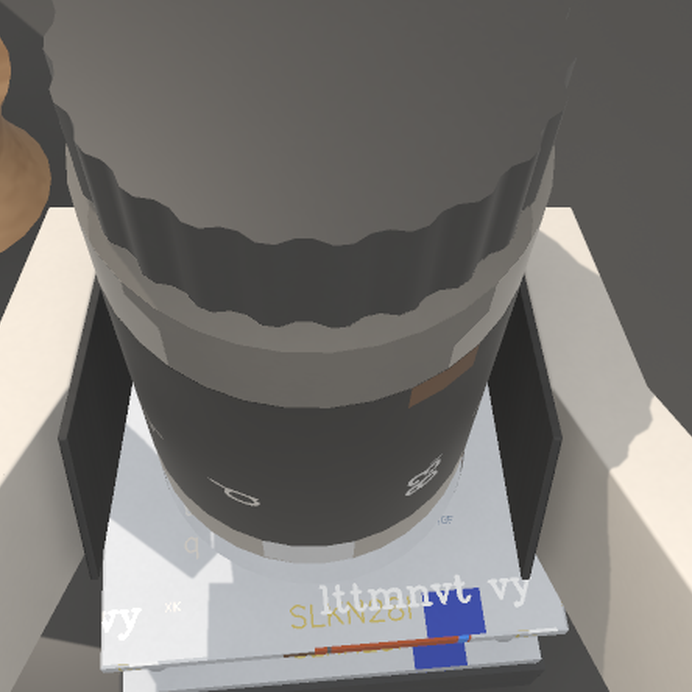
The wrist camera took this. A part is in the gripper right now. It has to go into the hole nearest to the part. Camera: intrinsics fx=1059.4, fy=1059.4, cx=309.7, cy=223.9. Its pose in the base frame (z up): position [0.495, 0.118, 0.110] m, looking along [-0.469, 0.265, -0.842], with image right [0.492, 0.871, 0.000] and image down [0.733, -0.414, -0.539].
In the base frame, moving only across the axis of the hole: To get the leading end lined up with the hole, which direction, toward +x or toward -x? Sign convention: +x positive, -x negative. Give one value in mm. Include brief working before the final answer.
Move to the right ≈ 0.3 mm, along [0.49, 0.87, 0.00]
Move away from the viewer ≈ 7.9 mm, along [-0.87, 0.49, 0.00]
x: 0.3 × 0.49 + 7.9 × -0.87 = -6.7 mm
Final answer: -6.7

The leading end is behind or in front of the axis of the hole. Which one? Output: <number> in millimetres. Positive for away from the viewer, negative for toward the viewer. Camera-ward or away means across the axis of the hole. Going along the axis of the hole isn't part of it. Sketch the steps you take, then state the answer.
Leading end at (310,410), hole at (312,427)
Gap along the axis ≈ 26.3 mm
Pushed straight in, it lands at (310,475)
Its miss has a component of 47.6 px toward the viewer
Scale that way ≈ 5.99 px/mm
Offset = 47.6 / 5.99 = 7.9 mm
Final answer: -7.9

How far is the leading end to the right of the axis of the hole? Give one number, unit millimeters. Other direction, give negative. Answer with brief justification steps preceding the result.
Leading end at (310,410), hole at (312,427)
Gap along the axis ≈ 26.3 mm
Pushed straight in, it lands at (310,475)
Its miss has a component of 2.0 px to the left
Scale that way ≈ 6.25 px/mm
Offset = 2.0 / 6.25 = 0.3 mm
Final answer: -0.3

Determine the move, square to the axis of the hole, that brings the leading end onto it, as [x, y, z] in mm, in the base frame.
[-6.7, 4.2, 0.0]

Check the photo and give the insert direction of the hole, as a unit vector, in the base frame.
[0.00, 0.00, -1.00]

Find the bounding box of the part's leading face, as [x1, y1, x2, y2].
[170, 287, 450, 551]

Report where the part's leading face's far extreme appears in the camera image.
(310,287)

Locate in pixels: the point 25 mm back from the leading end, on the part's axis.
(310,326)

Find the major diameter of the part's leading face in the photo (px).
281

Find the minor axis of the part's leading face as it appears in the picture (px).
263

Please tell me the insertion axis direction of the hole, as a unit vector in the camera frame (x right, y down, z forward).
[0.00, 0.54, 0.84]

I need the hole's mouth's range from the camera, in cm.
17.5 cm

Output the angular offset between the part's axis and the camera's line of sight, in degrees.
23

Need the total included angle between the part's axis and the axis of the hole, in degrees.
0
